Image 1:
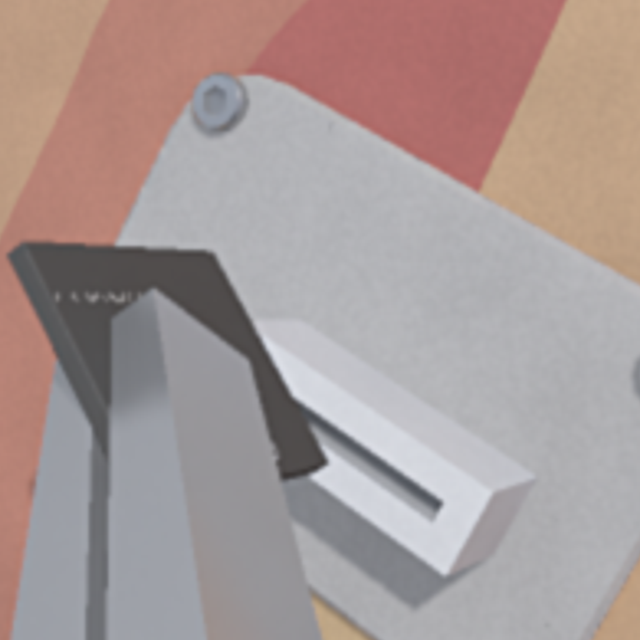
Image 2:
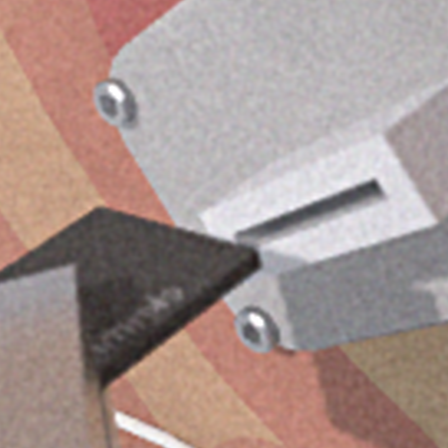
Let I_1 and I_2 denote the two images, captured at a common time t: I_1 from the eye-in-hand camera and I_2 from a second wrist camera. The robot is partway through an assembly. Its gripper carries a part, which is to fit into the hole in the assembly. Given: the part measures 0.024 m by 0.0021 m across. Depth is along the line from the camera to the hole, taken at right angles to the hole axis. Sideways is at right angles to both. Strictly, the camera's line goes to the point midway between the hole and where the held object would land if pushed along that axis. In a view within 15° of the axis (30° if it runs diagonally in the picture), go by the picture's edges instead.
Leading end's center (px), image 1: [263, 359]
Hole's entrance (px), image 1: [339, 442]
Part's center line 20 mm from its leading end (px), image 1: [155, 367]
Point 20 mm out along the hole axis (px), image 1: [245, 461]
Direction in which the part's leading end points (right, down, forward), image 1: [0.52, 0.08, 0.85]
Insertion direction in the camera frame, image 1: [0.52, 0.08, 0.85]
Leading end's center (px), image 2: [176, 233]
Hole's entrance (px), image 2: [303, 218]
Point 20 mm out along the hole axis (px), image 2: [169, 319]
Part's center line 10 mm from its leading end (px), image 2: [108, 281]
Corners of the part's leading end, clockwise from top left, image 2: [100, 204], [259, 248], [264, 266], [105, 220]
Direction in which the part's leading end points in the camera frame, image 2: [0.74, -0.47, 0.48]
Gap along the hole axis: 9.2 mm
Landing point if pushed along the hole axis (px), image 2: [234, 192]
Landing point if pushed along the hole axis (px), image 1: [304, 356]
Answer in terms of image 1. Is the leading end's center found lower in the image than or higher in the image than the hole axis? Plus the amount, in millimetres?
9.1 mm higher
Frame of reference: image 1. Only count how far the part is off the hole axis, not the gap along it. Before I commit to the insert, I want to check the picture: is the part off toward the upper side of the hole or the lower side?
It's off toward the upper side in the picture.
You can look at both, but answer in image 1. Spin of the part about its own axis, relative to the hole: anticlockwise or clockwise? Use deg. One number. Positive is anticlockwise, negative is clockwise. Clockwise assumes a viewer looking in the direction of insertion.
-27
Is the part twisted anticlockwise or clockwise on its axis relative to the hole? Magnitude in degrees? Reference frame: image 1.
27 degrees clockwise
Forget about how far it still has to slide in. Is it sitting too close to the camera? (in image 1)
No
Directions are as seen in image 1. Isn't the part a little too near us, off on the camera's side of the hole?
No
